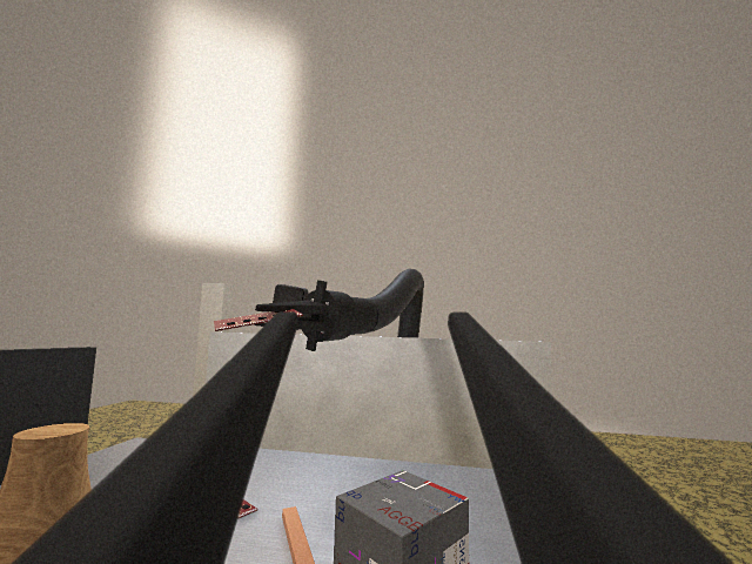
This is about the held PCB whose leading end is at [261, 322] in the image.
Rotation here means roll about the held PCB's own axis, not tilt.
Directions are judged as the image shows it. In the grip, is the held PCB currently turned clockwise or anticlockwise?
anticlockwise
